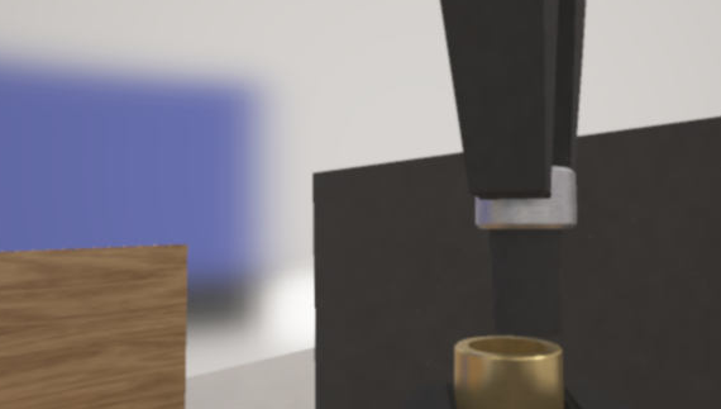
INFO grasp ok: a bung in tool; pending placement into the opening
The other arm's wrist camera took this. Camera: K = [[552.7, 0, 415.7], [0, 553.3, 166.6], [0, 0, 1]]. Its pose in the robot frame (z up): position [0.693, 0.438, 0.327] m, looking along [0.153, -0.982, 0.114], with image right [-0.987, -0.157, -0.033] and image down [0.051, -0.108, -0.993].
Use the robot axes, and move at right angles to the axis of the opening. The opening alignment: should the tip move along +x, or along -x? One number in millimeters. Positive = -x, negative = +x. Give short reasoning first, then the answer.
Move right ≈ -4.4 mm, along [-1.00, 0.02, -0.03]
Move to the far side ≈ -4.9 mm, along [-0.02, -1.00, 0.00]
x: -4.4 × -1.0 + -4.9 × -0.02 = 4.5 mm
Answer: -4.5

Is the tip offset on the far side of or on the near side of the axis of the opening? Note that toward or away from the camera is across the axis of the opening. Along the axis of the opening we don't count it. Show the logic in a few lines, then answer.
Tip at (527, 330), opening at (507, 345)
Gap along the axis ≈ 2.6 mm
Pushed straight in, it lands at (528, 342)
Its miss has a component of 4.5 px to the far side
Scale that way ≈ 0.92 px/mm
Offset = 4.5 / 0.92 = 4.9 mm
Answer: far side

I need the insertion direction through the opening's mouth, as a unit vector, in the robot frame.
[0.03, 0.00, -1.00]

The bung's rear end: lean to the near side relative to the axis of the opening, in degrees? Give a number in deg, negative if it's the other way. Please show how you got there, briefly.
If it were straight, the bung would be seen about 80° from end-on
It's seen about 80° from end-on
Its rear end leans 80 - 80 = 0°
Answer: 0

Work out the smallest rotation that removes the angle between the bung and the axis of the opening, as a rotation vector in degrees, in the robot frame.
[0, 0, 0]

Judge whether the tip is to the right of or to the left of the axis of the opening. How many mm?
right, 4.4 mm

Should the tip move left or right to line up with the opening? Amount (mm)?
left, 4.4 mm

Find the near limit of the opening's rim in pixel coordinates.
(506, 354)

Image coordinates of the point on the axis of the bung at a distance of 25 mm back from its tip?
(525, 216)

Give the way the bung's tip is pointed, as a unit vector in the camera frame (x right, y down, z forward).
[0.00, 0.99, -0.11]

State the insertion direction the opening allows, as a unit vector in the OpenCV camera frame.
[0.00, 0.99, -0.11]

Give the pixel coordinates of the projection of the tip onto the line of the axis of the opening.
(507, 333)
